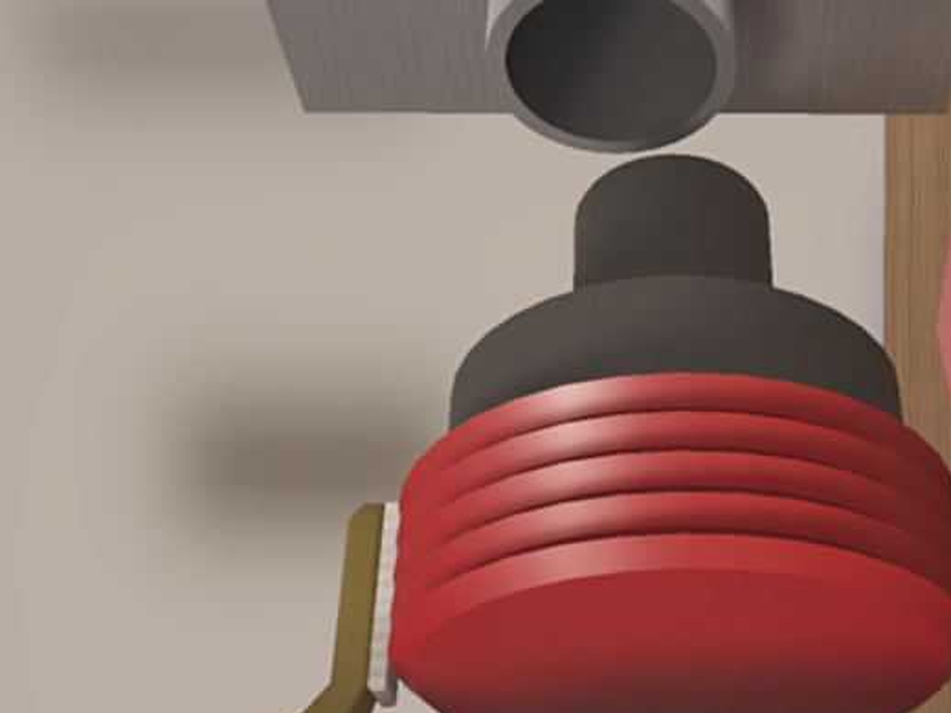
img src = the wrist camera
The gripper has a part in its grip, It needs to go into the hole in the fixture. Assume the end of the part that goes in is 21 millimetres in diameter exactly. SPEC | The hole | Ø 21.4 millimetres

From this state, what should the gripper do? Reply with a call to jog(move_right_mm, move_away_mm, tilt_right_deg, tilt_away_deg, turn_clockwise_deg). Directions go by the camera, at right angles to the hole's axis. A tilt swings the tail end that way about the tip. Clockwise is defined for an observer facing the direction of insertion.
jog(-6.5, -13.7, -1, 1, 0)
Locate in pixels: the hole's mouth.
(611, 68)
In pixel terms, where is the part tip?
(671, 218)
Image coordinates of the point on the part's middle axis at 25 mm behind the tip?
(675, 416)
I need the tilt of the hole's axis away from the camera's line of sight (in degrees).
46
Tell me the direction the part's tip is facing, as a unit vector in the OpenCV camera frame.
[-0.02, -0.90, 0.44]
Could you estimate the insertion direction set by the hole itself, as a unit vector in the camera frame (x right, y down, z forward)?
[0.00, -0.91, 0.42]
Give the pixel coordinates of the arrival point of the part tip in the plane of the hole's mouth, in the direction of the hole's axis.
(671, 162)
